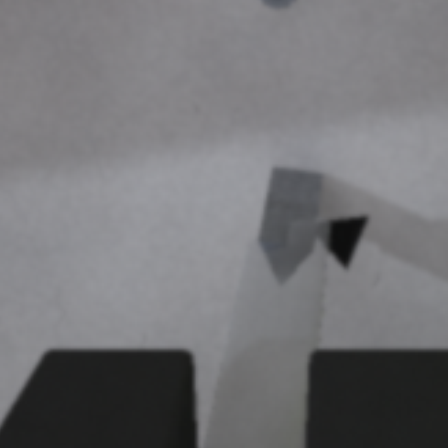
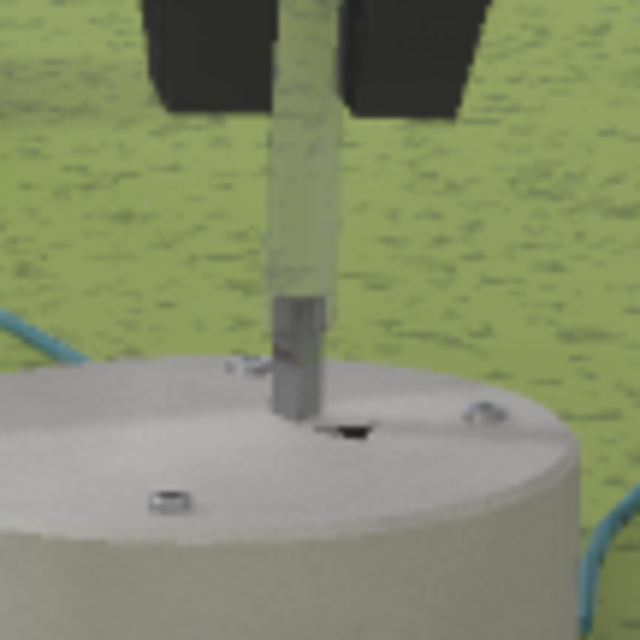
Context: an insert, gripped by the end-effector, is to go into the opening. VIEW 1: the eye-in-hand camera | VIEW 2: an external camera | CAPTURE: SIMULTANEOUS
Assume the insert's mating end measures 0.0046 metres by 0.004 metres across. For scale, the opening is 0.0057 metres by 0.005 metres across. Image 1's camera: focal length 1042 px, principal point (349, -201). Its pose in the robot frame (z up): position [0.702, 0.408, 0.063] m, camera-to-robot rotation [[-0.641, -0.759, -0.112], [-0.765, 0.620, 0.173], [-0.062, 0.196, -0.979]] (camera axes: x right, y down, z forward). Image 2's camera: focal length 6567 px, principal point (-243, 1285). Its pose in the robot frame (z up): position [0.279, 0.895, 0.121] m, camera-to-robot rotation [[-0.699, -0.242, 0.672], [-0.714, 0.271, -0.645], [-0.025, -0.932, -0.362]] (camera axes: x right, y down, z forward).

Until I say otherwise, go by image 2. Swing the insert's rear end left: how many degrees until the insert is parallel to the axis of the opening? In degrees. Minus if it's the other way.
1.5
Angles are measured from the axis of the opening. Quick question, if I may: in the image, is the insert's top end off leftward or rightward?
It is off 1.5° rightward.
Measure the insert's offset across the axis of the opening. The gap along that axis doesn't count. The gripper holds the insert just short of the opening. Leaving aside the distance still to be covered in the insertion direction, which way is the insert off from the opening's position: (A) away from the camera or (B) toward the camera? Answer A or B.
A
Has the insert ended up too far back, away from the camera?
Yes
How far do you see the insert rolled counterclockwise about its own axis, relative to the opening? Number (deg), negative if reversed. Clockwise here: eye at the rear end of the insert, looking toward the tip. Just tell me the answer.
-17.0
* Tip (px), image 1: (296, 182)
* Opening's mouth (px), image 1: (340, 236)
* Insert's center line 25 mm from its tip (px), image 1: (264, 389)
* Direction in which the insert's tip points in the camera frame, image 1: [0.04, -0.21, 0.98]
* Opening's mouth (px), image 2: (349, 432)
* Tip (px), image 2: (296, 417)
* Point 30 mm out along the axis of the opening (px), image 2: (352, 102)
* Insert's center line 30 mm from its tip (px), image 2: (306, 90)
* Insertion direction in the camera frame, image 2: [0.03, 0.93, 0.36]
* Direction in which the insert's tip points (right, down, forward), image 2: [0.00, 0.93, 0.37]
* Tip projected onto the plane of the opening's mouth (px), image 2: (296, 419)
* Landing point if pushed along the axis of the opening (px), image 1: (296, 181)
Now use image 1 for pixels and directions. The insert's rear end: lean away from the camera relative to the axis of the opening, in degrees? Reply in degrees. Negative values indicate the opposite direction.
0.4
